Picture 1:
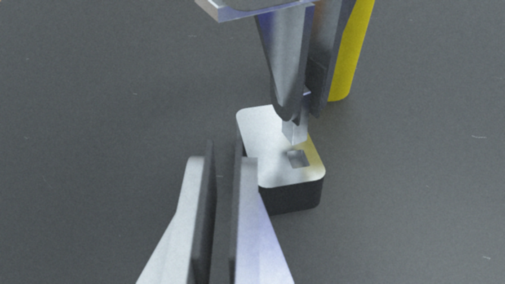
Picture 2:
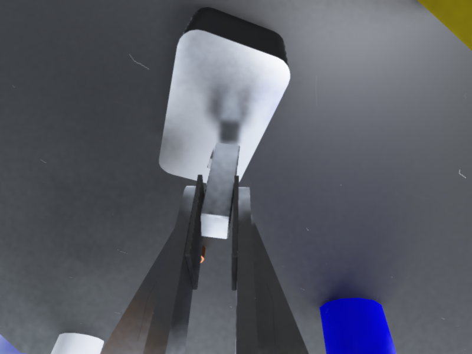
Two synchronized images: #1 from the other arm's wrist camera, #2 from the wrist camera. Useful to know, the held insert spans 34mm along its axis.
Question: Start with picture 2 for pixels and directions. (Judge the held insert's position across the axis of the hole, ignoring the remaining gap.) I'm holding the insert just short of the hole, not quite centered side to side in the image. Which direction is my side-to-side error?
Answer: Rightward.

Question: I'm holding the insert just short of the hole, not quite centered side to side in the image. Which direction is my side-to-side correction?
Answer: Leftward.

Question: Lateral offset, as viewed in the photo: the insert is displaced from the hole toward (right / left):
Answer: Right

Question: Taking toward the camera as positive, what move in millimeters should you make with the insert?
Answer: -10 mm

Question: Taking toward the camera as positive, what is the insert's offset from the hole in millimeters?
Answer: 10 mm

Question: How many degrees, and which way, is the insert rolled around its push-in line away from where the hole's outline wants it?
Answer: 13° counterclockwise.

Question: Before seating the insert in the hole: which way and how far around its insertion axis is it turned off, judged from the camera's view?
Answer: counterclockwise 13°

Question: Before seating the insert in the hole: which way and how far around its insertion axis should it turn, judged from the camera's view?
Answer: clockwise 13°

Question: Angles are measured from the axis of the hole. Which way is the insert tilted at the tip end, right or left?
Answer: Right
